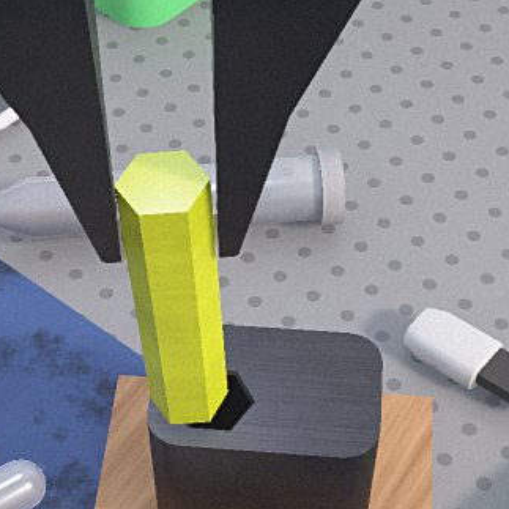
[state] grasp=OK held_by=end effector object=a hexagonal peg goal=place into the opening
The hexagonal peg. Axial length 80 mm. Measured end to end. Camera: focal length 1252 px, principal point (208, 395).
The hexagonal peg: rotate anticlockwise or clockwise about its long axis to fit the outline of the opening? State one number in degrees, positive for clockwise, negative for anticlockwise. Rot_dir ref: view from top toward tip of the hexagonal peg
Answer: 8.5
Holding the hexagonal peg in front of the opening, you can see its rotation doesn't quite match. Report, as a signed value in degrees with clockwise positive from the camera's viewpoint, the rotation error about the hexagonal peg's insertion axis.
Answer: -8.5 degrees
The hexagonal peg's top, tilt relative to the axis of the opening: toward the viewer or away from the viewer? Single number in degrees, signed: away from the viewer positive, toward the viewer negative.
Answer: -1.1
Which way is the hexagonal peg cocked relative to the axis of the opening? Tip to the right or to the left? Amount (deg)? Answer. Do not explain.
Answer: Right, 1.9°
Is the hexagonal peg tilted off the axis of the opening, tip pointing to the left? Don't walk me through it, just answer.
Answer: No
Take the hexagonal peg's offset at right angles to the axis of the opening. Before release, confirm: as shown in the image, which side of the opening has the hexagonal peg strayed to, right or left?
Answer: Left
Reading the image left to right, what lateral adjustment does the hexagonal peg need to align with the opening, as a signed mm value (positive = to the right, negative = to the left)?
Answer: +6 mm
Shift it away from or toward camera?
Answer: Away
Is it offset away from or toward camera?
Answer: Toward
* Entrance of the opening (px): (212, 398)
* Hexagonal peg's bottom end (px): (188, 394)
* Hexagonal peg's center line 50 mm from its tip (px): (173, 273)
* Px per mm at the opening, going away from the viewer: 3.1
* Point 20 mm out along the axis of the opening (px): (211, 353)
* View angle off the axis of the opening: 35.3°
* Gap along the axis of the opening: 4 mm
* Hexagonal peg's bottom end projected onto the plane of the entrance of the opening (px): (189, 403)
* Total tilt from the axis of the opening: 2.2°
